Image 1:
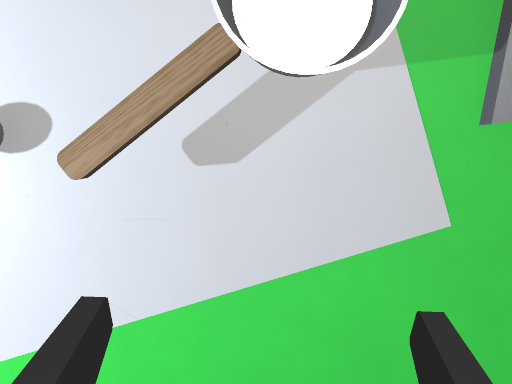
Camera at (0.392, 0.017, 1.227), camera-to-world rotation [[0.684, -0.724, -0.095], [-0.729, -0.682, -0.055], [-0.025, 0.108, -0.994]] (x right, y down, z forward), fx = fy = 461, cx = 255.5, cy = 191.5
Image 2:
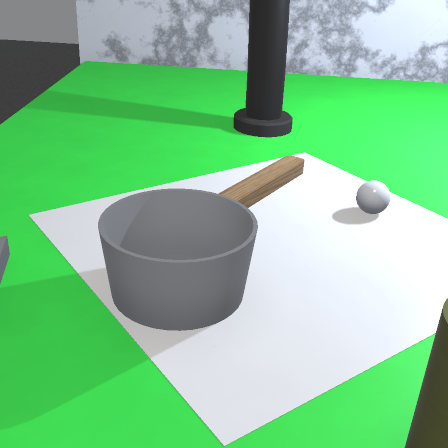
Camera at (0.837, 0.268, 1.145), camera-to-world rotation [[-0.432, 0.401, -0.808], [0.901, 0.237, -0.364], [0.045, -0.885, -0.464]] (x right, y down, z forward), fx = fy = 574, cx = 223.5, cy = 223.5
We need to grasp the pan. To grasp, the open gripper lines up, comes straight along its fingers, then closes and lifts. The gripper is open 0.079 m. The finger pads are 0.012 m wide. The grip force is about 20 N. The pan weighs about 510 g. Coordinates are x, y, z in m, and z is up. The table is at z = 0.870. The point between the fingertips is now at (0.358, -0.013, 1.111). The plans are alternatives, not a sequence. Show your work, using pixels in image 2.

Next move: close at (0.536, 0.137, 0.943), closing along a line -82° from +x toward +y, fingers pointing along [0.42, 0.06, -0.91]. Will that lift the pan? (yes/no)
Open fingertips: (173, 253) and (286, 275)
Their height above the table: 0.073 m
Way in: clear.
Between the pads: nothing. They close 0.006 m short of it.
Answer: no

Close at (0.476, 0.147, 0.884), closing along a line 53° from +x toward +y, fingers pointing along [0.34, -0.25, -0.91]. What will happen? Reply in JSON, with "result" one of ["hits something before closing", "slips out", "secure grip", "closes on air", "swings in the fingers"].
Open fingertips: (244, 271) and (296, 324)
Their height above the table: 0.014 m
Way in: a finger hits the pan at (247, 242).
Answer: {"result": "hits something before closing"}
